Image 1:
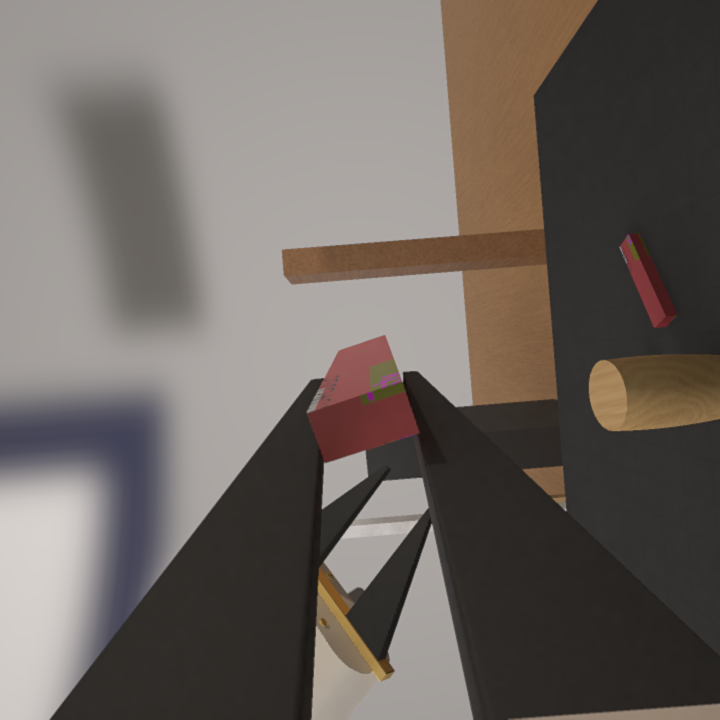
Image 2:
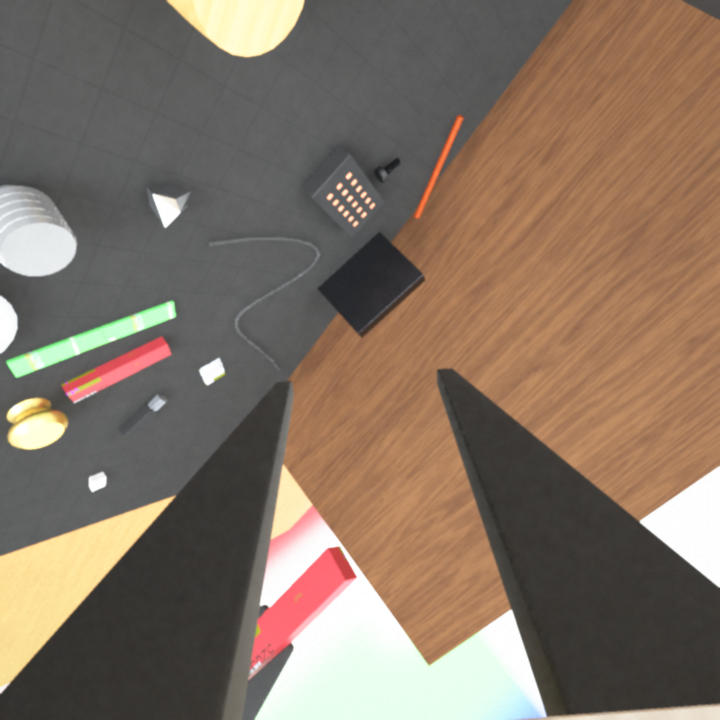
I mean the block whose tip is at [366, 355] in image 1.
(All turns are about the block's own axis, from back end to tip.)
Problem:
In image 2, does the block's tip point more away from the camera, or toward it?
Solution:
toward
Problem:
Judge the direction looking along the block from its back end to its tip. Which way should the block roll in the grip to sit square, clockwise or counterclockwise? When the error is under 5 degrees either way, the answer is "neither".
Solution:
clockwise
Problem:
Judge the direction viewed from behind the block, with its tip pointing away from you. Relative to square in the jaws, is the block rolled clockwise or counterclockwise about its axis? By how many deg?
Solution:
counterclockwise, 14 degrees
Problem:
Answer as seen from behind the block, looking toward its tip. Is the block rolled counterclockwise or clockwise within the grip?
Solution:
counterclockwise
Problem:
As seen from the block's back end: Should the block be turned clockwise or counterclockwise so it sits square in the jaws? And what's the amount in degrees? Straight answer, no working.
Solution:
clockwise, 14 degrees
